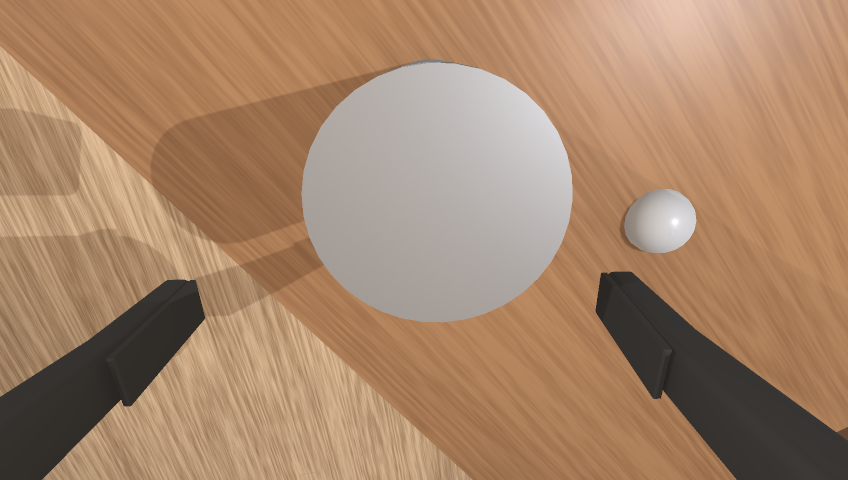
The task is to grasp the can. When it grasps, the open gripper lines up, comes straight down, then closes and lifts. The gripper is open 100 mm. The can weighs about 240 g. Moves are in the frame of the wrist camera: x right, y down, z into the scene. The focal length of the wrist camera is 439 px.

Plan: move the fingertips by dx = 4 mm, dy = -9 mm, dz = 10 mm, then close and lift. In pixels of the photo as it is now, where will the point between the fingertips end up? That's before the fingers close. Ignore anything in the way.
(415, 258)

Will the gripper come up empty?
Yes.
